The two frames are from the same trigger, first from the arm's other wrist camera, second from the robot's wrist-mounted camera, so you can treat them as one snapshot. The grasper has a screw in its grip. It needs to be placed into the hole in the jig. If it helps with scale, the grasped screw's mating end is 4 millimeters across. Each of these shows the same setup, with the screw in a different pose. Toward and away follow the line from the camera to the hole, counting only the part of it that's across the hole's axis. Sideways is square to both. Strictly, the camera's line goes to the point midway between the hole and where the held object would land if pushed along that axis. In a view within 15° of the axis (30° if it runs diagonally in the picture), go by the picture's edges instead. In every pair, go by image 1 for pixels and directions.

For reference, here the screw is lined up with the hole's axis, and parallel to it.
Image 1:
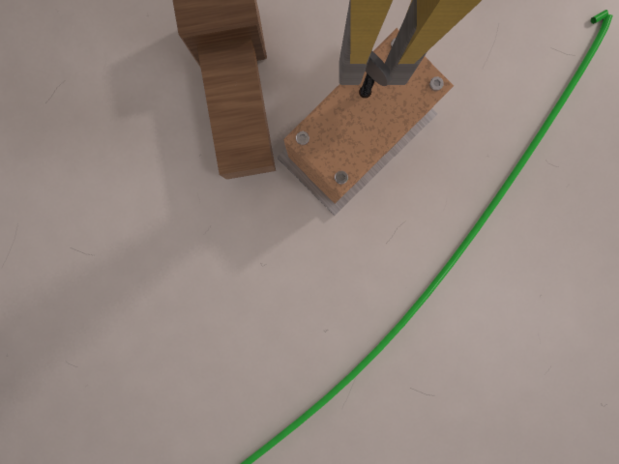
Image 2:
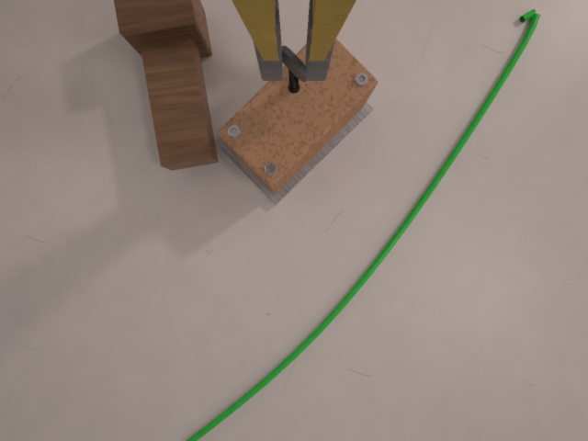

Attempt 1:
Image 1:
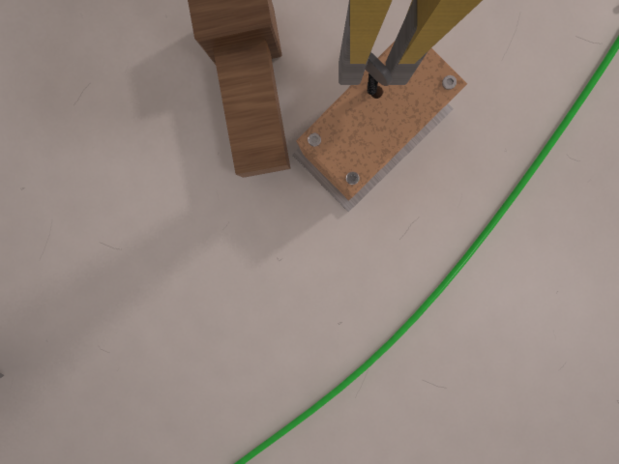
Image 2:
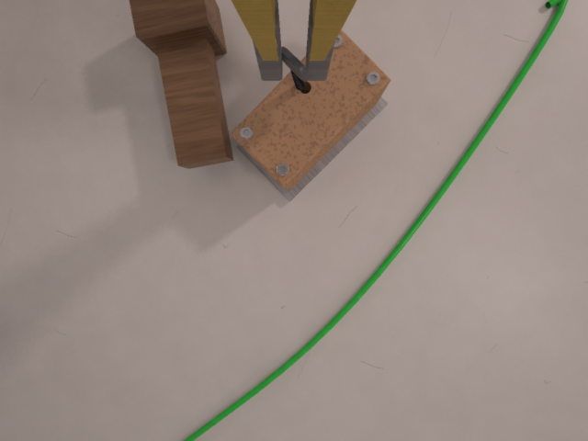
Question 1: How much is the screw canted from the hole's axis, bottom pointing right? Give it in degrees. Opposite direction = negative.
3
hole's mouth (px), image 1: (376, 92)
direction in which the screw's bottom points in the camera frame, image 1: [0.11, -0.03, 0.99]
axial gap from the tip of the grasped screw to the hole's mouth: 1.1 mm

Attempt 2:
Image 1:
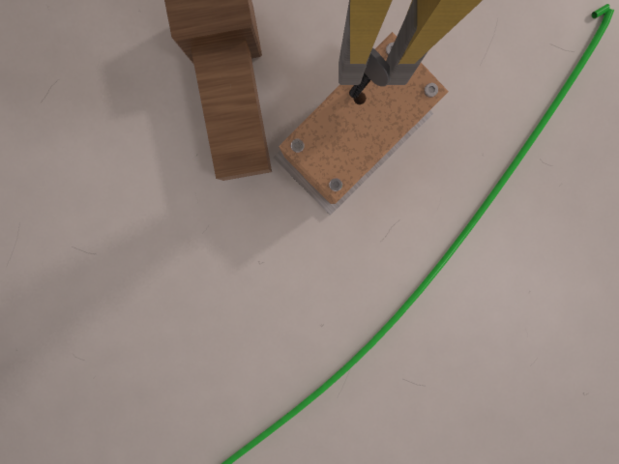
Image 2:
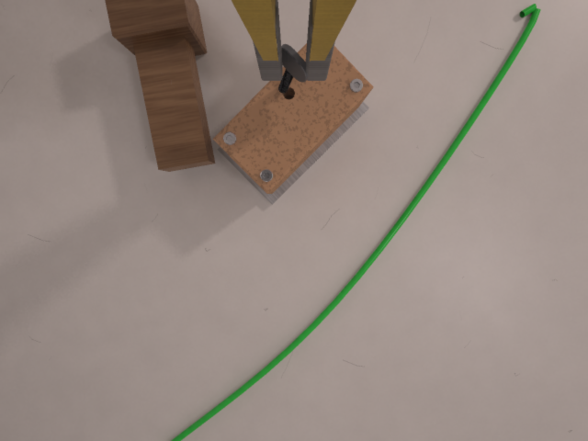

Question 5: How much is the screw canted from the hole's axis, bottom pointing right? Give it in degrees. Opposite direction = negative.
-8

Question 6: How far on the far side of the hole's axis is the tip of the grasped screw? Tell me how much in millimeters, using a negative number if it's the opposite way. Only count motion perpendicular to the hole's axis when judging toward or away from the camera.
0.5
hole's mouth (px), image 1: (359, 98)
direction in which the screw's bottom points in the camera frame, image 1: [-0.21, 0.05, 0.98]
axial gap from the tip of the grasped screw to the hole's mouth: 0.6 mm

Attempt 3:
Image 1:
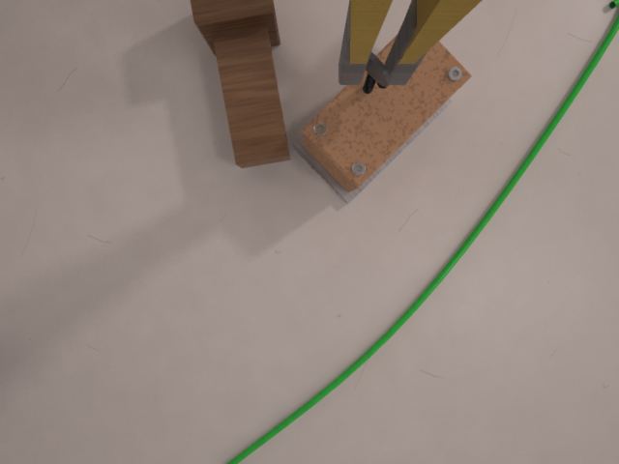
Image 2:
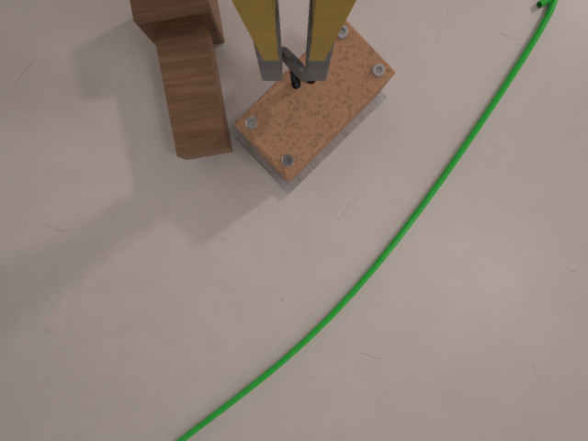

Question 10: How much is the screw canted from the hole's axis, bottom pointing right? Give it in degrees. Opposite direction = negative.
2

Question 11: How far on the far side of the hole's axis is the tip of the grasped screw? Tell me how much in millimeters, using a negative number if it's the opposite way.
-5.3
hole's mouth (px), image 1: (383, 82)
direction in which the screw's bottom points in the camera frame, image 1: [0.04, -0.06, 1.00]
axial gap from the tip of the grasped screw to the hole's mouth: 0.2 mm

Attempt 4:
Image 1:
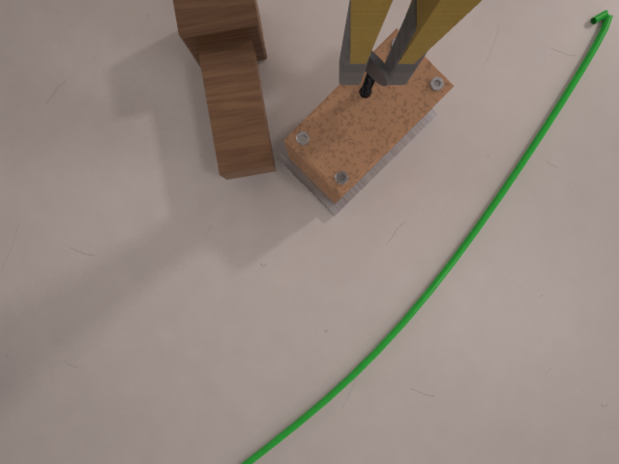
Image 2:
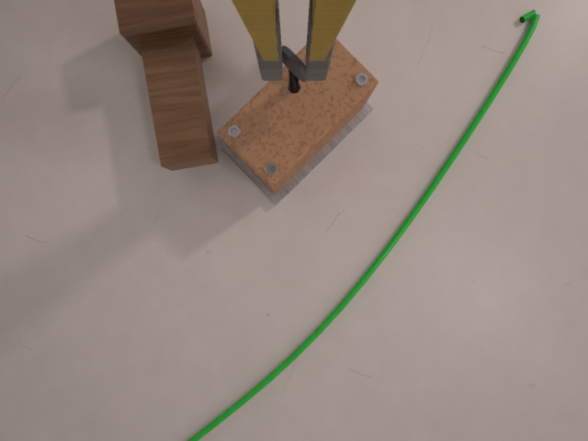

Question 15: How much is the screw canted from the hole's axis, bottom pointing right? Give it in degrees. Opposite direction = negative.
0

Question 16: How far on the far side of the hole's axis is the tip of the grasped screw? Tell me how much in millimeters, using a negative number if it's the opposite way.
0.0
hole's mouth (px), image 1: (365, 92)
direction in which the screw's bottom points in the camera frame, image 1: [0.00, 0.00, 1.00]
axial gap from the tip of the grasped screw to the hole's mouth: 0.2 mm

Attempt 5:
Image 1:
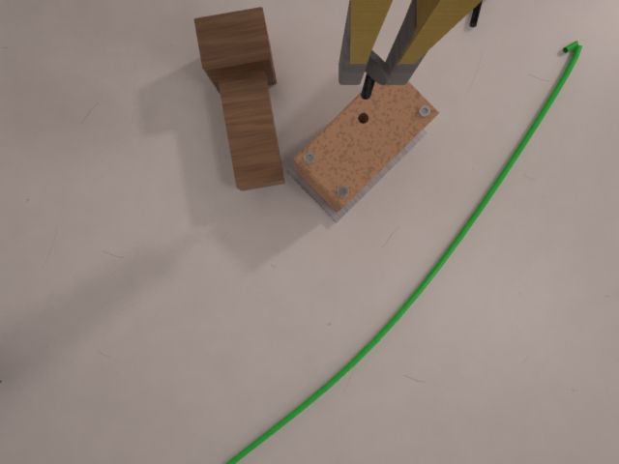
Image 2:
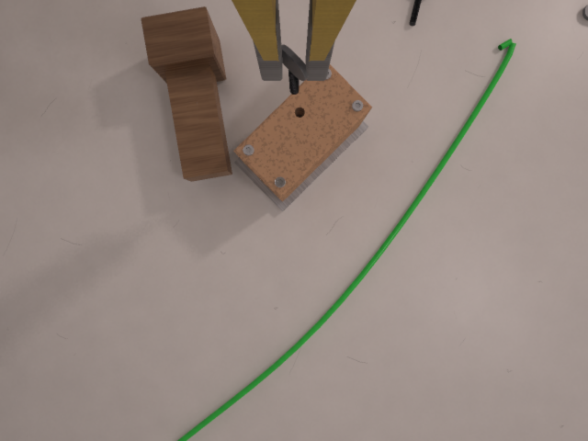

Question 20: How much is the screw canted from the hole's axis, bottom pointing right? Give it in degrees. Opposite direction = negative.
3

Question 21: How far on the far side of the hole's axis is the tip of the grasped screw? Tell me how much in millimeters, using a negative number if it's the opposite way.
0.3
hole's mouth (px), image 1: (363, 118)
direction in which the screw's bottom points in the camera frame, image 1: [0.02, 0.08, 1.00]
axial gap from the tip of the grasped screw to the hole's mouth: 25.6 mm
